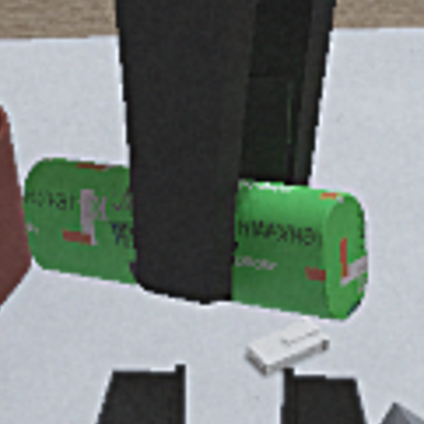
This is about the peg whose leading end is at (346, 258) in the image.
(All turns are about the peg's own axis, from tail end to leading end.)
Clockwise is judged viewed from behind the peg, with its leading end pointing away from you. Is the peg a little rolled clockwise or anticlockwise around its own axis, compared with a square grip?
Clockwise
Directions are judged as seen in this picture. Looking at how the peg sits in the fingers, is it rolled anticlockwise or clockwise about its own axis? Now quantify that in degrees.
8° anticlockwise
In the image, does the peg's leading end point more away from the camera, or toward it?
Toward
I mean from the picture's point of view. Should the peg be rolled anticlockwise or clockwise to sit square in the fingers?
Clockwise
